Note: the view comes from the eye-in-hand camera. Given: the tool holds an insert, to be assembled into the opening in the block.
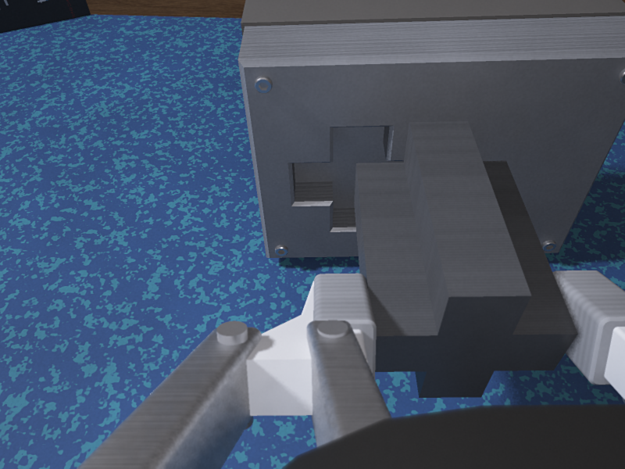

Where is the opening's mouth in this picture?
(358, 184)
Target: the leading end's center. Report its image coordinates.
(427, 182)
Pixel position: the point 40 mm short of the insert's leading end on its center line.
(459, 319)
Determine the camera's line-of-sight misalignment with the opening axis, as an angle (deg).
41°
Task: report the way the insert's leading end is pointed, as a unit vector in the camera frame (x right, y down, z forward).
[0.00, -0.73, 0.68]
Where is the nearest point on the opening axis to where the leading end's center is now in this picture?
(361, 217)
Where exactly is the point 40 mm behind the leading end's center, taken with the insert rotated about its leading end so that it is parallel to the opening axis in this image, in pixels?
(459, 319)
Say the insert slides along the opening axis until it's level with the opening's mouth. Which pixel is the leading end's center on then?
(419, 149)
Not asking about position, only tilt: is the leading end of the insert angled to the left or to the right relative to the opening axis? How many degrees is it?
0°
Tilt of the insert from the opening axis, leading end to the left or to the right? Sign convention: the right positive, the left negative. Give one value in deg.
0
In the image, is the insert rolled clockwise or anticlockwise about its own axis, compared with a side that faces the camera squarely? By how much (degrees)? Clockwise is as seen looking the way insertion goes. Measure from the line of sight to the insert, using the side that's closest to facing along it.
Clockwise, 18°
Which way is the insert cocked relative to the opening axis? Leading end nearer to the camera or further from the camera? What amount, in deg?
0°
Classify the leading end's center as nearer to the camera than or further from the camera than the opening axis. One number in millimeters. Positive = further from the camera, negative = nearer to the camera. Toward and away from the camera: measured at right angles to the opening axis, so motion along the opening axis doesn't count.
-8.2
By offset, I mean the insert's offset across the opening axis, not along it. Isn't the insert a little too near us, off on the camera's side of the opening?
Yes
